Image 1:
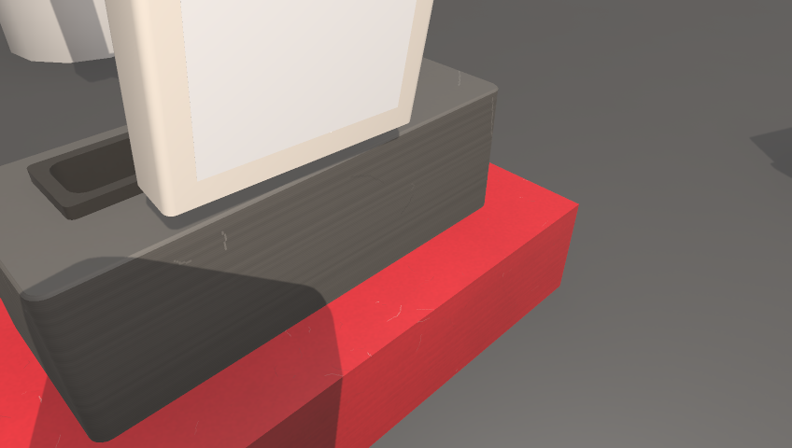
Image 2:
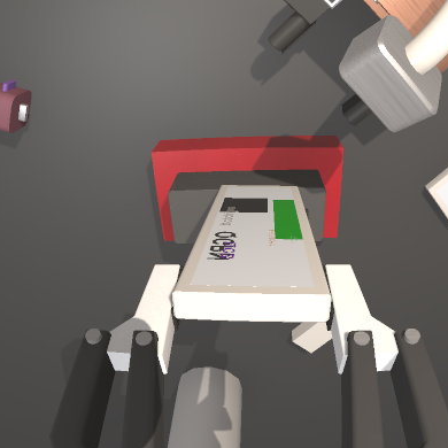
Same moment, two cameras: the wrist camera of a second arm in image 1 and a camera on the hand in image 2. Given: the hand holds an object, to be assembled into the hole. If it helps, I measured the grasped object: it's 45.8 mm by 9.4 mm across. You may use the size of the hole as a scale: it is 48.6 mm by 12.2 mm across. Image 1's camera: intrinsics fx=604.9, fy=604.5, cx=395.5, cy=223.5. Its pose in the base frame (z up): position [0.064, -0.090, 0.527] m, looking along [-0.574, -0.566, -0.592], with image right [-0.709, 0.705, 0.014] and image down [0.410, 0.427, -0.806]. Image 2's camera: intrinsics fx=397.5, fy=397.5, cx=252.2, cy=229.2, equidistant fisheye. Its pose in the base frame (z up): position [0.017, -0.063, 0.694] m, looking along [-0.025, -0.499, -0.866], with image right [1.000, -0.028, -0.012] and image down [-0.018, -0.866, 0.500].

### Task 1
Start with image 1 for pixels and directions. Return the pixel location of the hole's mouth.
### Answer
x=198, y=131
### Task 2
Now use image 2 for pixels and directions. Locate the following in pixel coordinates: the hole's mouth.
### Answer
x=266, y=222
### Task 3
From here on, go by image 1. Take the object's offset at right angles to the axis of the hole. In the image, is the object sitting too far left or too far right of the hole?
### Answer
Right
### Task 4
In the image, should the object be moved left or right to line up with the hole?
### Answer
Left
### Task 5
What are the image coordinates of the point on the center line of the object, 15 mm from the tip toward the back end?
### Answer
x=292, y=65
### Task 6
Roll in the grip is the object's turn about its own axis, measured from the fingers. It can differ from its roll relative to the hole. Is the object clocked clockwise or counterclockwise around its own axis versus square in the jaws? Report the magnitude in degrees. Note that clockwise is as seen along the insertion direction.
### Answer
0.3° clockwise
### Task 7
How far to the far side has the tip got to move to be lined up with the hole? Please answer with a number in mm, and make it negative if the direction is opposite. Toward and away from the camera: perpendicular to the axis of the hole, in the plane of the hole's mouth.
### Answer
17.7
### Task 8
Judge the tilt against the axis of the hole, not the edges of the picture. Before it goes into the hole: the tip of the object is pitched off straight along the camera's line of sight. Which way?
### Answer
Away from the lens
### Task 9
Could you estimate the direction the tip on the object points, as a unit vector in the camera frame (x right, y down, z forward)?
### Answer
[-0.15, 0.72, 0.67]
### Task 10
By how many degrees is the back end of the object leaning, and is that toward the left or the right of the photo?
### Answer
5.7°, toward the right.
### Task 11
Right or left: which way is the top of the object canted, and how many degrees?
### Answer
Right, 5.7 degrees
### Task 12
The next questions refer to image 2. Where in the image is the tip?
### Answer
x=259, y=192
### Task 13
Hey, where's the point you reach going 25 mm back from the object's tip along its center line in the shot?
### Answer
x=258, y=204
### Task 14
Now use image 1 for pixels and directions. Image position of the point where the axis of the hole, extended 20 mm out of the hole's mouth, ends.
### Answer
x=175, y=19
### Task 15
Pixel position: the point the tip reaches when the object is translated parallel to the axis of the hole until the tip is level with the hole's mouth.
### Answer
x=291, y=170
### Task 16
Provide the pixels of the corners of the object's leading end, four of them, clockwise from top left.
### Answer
x=140, y=185, x=377, y=101, x=407, y=123, x=169, y=218
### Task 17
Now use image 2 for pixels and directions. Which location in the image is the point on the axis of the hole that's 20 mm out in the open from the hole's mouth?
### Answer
x=266, y=239
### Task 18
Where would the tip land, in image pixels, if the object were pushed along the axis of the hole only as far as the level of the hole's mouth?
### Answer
x=259, y=190
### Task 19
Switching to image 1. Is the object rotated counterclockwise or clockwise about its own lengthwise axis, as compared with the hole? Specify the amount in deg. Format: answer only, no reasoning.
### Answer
1.7° clockwise
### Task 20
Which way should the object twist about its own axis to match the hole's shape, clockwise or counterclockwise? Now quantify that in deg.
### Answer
1.7° counterclockwise
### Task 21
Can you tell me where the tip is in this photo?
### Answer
x=289, y=150
